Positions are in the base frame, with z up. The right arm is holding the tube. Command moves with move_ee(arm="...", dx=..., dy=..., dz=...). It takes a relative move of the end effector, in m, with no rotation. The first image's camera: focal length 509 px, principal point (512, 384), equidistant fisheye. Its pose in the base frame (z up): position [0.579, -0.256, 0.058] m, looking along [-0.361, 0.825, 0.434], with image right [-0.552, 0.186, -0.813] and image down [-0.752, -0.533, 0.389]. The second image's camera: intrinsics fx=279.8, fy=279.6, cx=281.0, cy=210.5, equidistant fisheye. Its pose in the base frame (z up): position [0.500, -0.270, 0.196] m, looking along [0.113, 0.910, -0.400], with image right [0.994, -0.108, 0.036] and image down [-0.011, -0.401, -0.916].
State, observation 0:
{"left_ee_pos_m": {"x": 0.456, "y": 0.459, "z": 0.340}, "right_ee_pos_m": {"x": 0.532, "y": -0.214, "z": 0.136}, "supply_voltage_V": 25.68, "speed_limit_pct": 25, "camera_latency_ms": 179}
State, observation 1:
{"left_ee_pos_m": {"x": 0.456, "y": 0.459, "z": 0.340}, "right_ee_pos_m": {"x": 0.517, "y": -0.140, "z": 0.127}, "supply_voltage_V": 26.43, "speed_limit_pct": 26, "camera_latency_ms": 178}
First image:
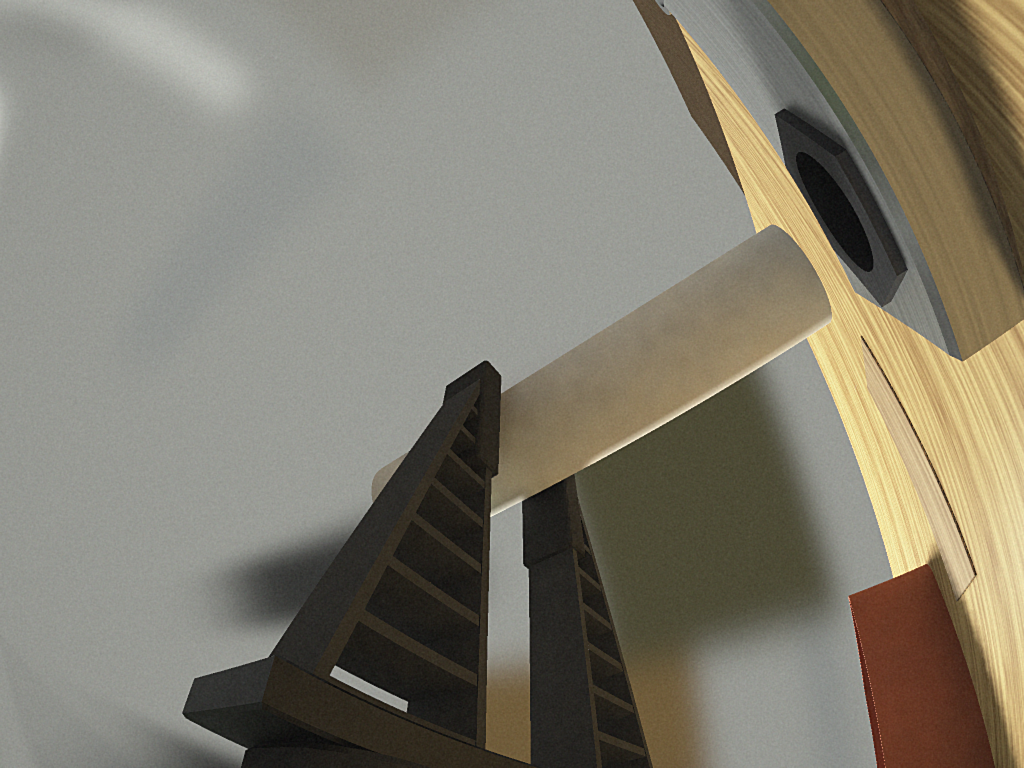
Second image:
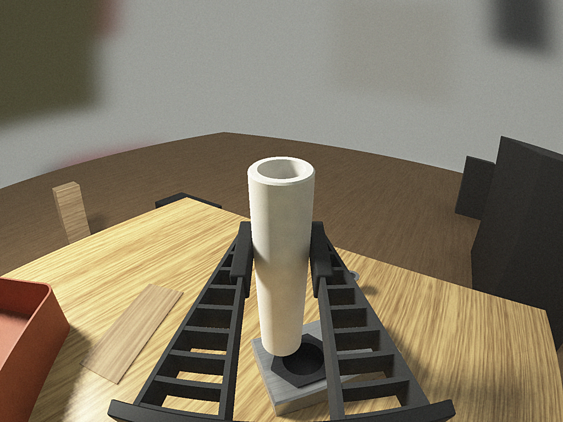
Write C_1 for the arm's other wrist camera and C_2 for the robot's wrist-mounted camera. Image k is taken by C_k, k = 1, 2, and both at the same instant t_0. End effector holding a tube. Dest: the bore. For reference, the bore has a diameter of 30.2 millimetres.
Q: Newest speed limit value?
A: 26%

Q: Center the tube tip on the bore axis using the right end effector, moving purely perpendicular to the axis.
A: move_ee(arm="right", dx=0.014, dy=-0.011, dz=0.001)

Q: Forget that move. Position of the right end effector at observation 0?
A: {"x": 0.532, "y": -0.214, "z": 0.136}

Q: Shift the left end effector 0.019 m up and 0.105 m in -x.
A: move_ee(arm="left", dx=-0.105, dy=0.000, dz=0.019)
